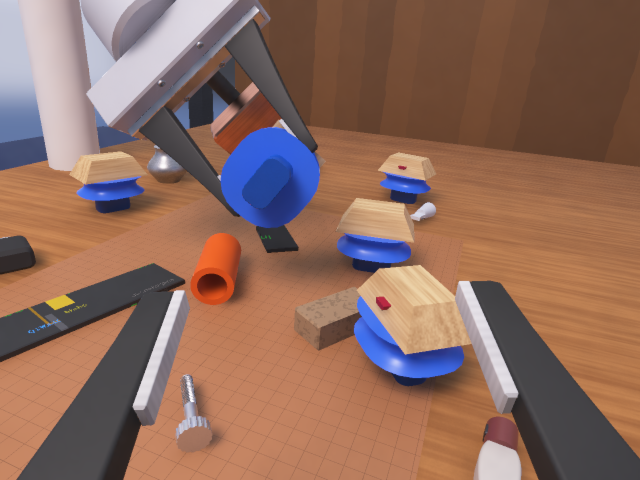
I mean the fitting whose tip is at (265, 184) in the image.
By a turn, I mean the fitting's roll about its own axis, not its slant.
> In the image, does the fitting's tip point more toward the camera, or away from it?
Toward
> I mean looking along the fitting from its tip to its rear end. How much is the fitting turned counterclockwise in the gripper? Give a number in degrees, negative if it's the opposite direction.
9
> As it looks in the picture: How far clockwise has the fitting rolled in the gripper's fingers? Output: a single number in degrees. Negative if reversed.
-9
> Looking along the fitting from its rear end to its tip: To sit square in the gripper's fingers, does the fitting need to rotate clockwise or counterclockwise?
Counterclockwise
